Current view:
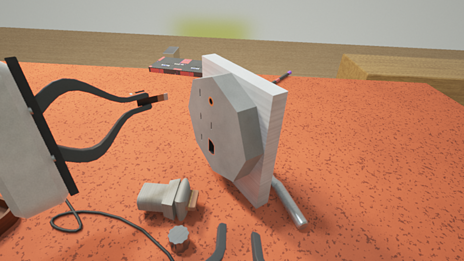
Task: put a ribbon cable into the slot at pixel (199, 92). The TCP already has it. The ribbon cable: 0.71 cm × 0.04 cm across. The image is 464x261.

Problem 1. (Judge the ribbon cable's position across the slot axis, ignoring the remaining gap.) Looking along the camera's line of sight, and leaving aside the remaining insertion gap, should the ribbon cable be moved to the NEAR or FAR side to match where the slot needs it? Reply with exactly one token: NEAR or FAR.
NEAR
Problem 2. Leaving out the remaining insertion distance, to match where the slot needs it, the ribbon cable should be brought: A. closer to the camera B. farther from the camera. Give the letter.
A
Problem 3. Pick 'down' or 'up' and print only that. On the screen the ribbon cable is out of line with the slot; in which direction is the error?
up
